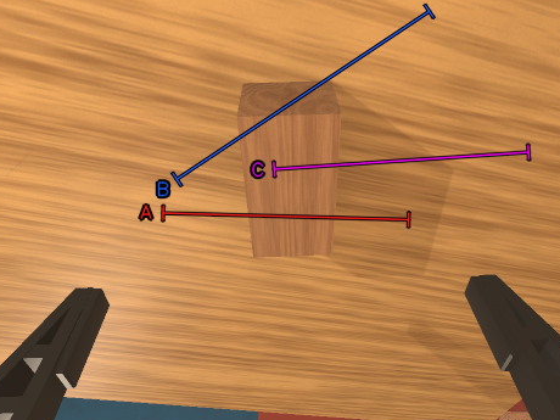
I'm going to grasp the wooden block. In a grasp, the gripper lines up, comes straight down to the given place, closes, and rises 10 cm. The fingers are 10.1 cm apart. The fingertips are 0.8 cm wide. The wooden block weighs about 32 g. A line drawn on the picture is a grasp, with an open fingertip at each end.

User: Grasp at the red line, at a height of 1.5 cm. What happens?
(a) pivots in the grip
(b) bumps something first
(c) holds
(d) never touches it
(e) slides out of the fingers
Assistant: c
